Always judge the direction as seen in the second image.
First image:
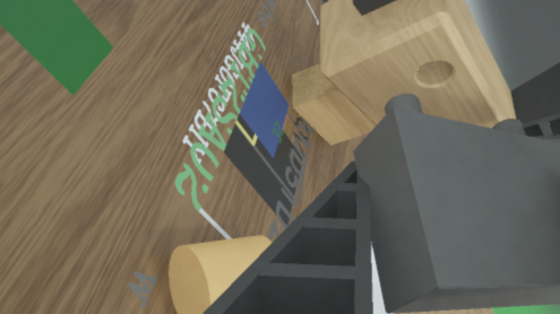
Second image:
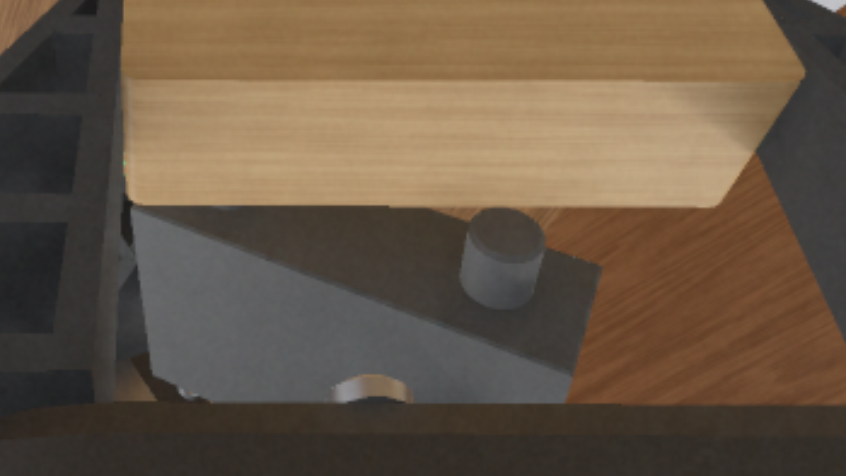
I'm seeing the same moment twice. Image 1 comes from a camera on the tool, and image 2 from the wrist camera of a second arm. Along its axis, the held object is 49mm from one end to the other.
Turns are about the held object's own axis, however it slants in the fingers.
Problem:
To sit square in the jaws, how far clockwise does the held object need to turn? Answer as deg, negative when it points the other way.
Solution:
27.8
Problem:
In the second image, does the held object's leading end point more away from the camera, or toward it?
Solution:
Toward
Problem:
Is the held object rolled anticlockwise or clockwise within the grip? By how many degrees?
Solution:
Anticlockwise, 27.8°
